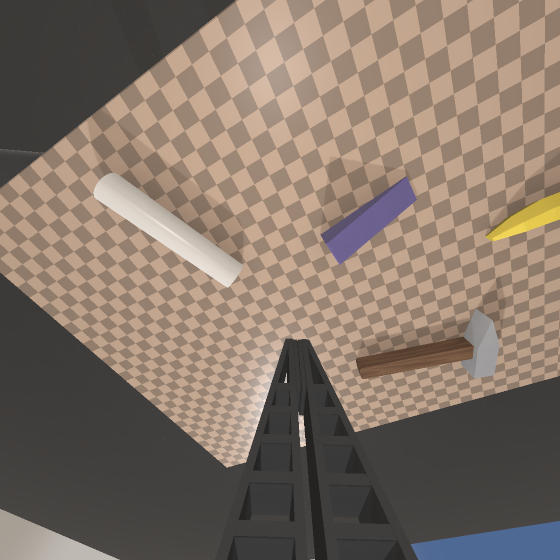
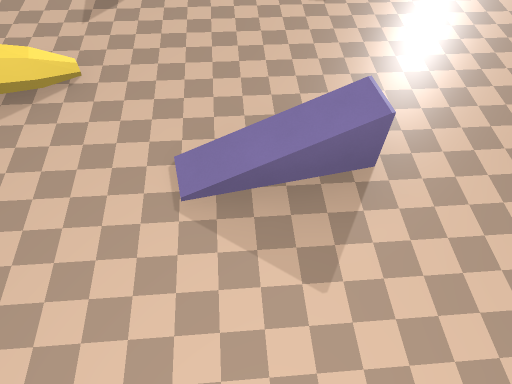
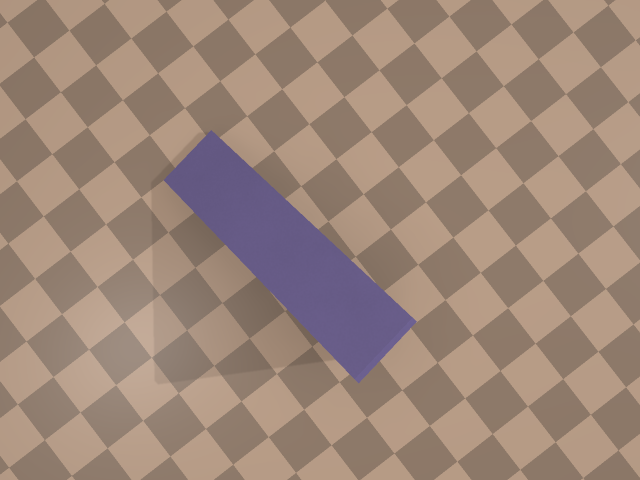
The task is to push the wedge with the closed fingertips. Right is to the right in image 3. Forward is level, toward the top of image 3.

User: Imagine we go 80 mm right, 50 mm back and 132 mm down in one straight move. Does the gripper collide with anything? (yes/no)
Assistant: no
